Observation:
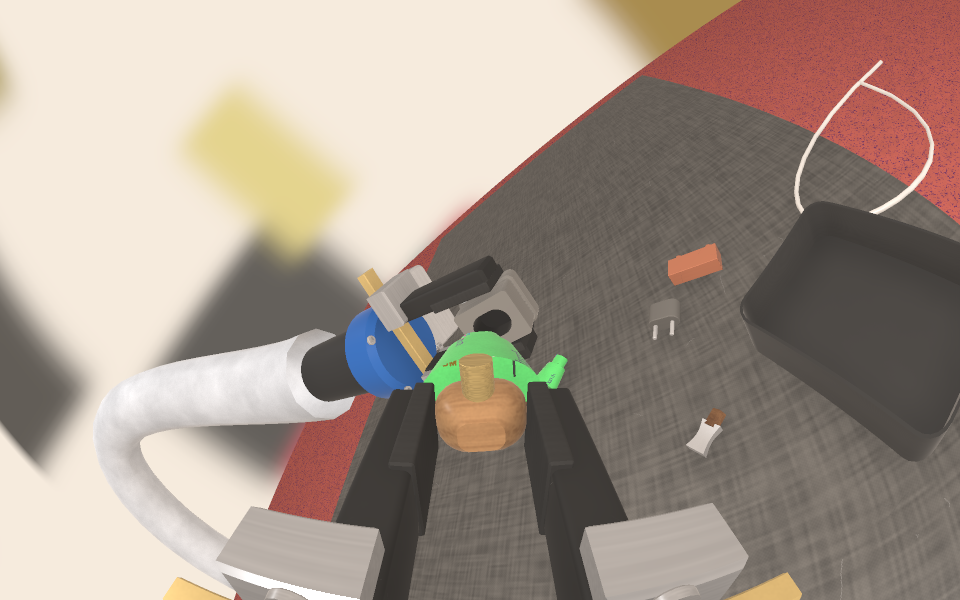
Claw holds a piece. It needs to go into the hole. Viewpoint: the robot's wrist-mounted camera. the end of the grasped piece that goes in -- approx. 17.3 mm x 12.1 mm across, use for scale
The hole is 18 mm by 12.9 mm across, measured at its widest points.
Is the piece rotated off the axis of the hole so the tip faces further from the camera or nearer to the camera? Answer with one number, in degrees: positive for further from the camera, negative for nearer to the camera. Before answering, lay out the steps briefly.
If it were straight, the piece would be seen about 34° from end-on
It's seen about 21° from end-on
Its tail end leans 34 - 21 = 13° nearer to the camera, so its tip points further from the camera
=> 13
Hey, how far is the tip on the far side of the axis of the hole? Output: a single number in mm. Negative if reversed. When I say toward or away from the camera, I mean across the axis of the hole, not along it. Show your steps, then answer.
Tip at (480, 345), hole at (492, 325)
Gap along the axis ≈ 19.8 mm
Pushed straight in, it lands at (490, 322)
Its miss has a component of 2.3 px nearer to the camera
Scale that way ≈ 1.99 px/mm
Offset = 2.3 / 1.99 = 1.2 mm
=> -1.2
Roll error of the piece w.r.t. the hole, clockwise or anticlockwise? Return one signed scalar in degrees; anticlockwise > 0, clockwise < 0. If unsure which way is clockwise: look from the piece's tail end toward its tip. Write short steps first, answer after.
Across its tip, its midline runs from (459, 347) to (501, 343)
Matched to the hole, that would run from (463, 356) to (497, 334)
So it's rolled about 30° clockwise
=> -30
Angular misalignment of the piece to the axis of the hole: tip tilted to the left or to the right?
left
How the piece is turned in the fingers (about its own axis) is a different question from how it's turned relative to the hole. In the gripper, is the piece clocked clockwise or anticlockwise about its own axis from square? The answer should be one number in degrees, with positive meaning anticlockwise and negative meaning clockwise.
4
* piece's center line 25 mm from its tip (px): (480, 373)
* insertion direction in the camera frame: [0.21, -0.41, 0.89]
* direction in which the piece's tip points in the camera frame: [0.00, -0.25, 0.97]
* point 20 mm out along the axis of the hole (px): (482, 349)
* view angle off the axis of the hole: 30 degrees
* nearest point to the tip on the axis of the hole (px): (482, 349)
